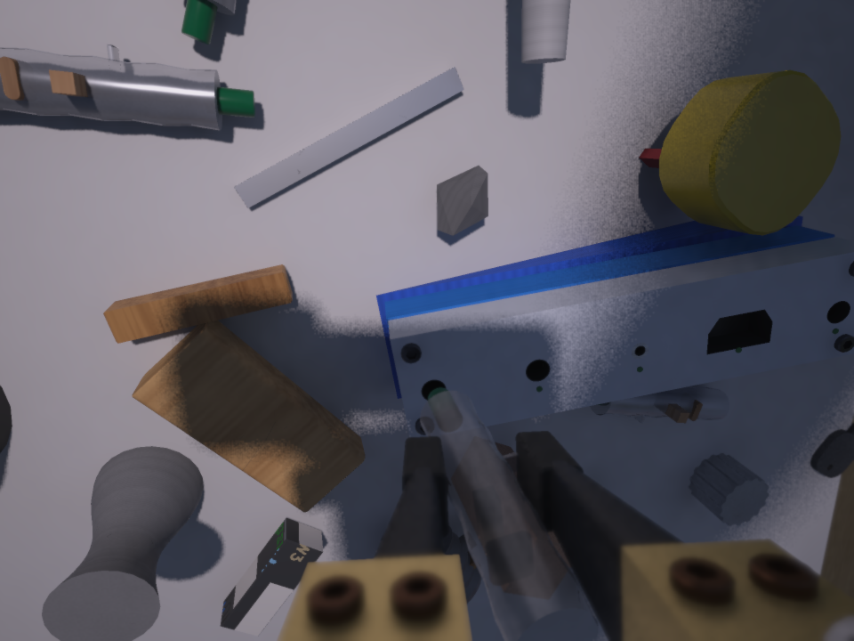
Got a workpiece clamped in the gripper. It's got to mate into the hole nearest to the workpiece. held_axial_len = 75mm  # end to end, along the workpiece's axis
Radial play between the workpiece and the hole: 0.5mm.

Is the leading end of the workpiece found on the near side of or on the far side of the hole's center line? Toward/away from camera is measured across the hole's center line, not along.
near side
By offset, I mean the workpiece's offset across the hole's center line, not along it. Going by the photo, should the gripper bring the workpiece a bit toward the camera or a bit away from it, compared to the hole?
A bit away from the camera, 4.2 mm.
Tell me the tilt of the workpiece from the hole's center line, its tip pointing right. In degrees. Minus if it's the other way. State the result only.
-6.4
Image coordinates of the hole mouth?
[433, 390]
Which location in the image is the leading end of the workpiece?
[439, 397]
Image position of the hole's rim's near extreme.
[431, 380]
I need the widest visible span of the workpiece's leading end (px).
24 px
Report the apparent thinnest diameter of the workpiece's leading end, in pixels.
20 px
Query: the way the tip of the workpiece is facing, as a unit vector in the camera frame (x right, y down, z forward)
[-0.22, -0.37, 0.90]
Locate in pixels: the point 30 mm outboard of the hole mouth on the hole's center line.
[448, 449]
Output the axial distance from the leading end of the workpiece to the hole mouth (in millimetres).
11.4 mm
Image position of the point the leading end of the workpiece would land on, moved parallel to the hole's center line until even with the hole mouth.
[434, 378]
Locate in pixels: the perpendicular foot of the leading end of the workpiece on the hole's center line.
[438, 410]
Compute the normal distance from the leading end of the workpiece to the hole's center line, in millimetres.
4.3 mm
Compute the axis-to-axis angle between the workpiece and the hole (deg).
6.5 degrees
